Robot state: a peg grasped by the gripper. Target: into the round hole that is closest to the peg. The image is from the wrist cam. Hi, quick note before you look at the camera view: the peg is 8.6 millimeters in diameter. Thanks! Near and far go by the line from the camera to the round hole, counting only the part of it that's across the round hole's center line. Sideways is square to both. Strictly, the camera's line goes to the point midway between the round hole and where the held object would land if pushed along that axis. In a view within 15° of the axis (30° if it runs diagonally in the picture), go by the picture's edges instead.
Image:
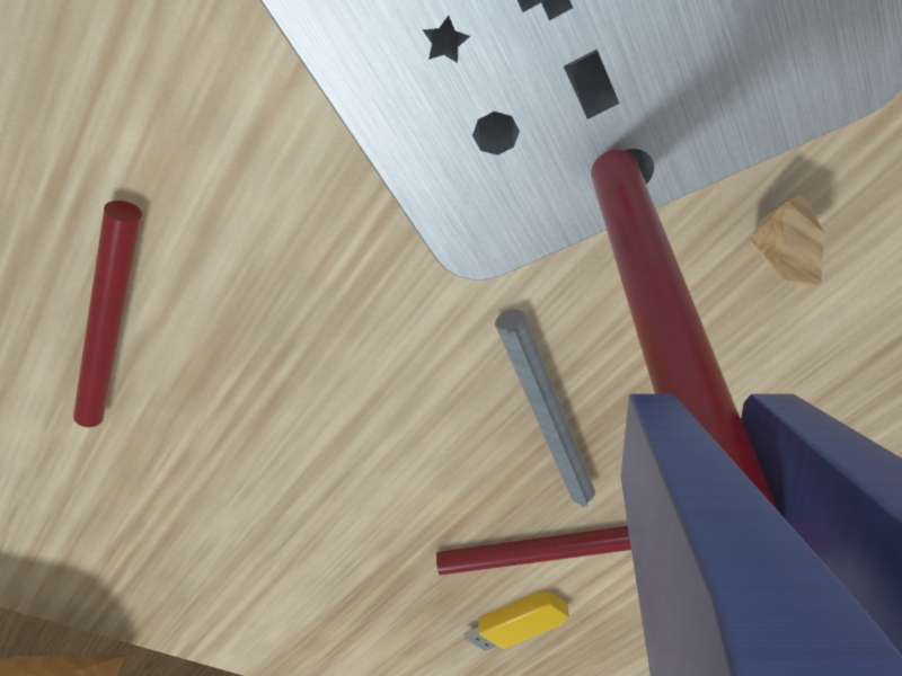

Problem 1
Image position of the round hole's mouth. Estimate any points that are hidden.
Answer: (629, 171)

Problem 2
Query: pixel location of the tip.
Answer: (614, 171)

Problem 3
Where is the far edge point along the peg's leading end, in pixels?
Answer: (621, 190)

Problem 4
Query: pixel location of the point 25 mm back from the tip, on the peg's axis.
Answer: (640, 247)

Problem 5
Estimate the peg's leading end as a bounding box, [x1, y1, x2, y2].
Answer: [590, 149, 638, 191]

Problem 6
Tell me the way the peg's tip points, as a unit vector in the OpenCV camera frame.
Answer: [0.00, -0.65, 0.76]

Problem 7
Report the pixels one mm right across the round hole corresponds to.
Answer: 5.7

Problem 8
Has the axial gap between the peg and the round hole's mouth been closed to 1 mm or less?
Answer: yes

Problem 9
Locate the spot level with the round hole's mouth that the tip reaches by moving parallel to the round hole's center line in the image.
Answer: (614, 170)

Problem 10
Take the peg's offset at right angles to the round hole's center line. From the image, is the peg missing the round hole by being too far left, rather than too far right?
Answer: Yes

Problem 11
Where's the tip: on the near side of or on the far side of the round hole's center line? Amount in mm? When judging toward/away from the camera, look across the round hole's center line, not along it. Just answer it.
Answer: 1.3 mm to the near side

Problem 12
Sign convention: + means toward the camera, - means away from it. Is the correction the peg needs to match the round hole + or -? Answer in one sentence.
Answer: The correction is -.

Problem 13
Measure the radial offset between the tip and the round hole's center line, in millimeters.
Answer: 2.8
